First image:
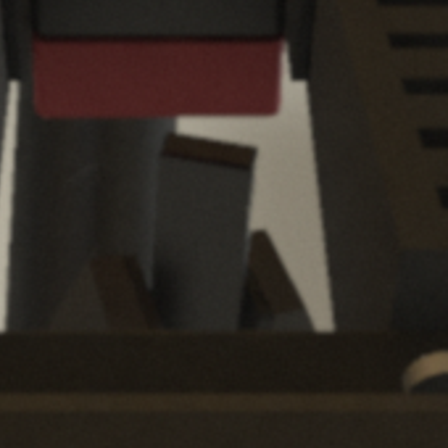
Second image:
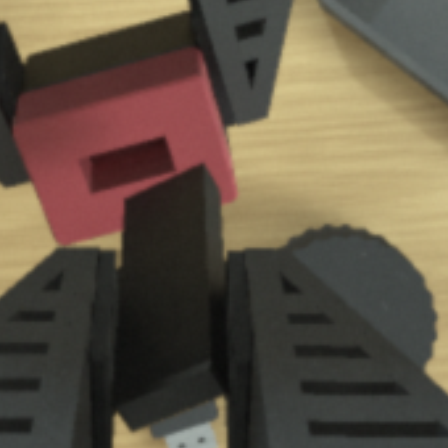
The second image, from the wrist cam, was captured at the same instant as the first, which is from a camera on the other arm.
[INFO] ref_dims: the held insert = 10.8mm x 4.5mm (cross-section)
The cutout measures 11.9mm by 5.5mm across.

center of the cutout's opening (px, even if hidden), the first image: (158, 65)
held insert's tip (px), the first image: (209, 147)
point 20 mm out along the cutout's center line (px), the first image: (158, 206)
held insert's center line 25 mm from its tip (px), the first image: (196, 311)
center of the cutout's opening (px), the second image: (127, 165)
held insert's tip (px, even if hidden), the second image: (172, 192)
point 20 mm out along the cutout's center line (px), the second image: (128, 247)
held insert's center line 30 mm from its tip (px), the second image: (170, 343)
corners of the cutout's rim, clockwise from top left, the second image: (77, 159), (165, 135), (176, 171), (90, 194)
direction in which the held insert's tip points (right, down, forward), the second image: [0.01, -0.52, 0.86]
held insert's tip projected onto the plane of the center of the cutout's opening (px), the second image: (169, 150)
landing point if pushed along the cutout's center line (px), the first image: (210, 67)
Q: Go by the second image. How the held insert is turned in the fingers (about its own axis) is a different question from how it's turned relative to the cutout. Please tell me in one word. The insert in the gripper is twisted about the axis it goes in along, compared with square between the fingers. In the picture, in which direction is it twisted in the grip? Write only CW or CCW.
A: CCW
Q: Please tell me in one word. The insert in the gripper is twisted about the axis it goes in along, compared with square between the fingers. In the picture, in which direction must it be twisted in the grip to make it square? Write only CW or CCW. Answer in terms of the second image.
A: CW
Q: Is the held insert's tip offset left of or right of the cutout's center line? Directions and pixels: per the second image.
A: right
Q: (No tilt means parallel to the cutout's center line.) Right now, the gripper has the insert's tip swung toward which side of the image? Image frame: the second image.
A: Right
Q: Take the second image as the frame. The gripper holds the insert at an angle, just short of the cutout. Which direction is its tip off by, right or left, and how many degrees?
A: Right, 2 degrees
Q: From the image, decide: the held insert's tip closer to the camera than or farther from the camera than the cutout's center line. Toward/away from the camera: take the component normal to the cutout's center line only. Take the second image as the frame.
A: closer
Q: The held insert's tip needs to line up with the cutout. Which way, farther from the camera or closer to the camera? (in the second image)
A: farther
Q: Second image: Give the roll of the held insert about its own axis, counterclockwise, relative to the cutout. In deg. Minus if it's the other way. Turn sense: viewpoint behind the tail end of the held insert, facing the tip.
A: 12
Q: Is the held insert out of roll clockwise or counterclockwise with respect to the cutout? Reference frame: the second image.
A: counterclockwise
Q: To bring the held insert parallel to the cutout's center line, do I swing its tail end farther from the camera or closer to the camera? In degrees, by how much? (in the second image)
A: closer, 1°
